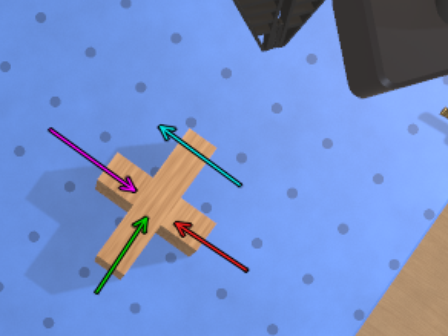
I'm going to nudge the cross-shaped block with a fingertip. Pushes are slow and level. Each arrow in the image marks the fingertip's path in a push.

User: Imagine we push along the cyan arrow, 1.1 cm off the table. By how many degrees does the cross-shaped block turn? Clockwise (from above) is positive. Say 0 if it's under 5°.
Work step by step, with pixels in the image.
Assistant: The push goes from (240, 185) to (160, 126).
In the image, it goes mostly left.
The center of mass is at (154, 205).
The push's line passes above the center of mass.
Pushing left, above the center of mass, turns it counterclockwise.
Answer: -46
